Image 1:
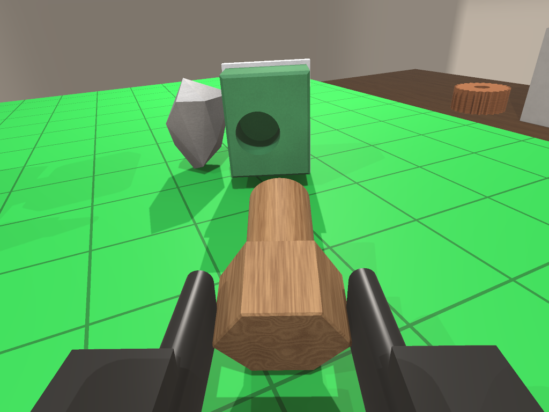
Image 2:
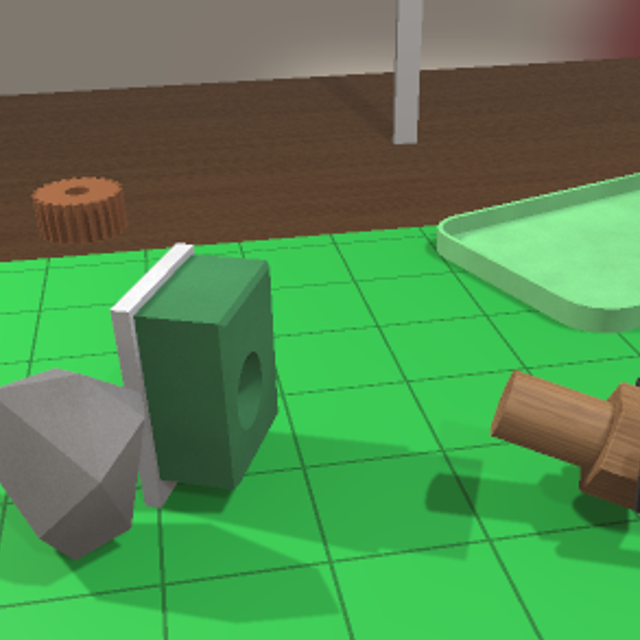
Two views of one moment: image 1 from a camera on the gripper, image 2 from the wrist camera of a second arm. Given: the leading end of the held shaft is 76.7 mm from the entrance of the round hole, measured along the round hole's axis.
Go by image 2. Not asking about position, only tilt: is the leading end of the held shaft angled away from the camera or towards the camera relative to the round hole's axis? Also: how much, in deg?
Towards, 8°
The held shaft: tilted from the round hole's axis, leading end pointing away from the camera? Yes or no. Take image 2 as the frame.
No
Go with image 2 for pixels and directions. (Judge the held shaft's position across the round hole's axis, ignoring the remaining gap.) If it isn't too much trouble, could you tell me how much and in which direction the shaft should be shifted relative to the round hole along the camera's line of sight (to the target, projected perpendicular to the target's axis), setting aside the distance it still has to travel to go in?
10.2 mm toward the camera
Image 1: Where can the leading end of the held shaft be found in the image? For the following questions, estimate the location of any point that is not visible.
(279, 201)
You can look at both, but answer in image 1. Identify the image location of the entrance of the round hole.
(257, 134)
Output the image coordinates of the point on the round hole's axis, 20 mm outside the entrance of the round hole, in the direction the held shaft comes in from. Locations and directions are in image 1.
(256, 146)
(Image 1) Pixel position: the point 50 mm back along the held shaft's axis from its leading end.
(281, 338)
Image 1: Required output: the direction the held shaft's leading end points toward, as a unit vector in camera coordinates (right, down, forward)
[0.00, -0.69, 0.72]
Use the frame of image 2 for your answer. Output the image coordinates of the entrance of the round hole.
(250, 390)
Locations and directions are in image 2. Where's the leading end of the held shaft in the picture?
(502, 402)
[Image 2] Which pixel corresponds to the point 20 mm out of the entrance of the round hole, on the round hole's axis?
(312, 397)
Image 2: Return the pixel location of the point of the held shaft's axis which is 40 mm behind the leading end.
(628, 446)
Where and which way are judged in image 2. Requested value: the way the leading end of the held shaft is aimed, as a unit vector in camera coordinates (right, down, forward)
[-0.94, -0.33, 0.04]
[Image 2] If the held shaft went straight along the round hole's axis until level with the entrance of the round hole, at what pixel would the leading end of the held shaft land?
(261, 376)
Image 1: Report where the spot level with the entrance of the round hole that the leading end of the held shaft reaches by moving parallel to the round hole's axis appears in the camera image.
(278, 135)
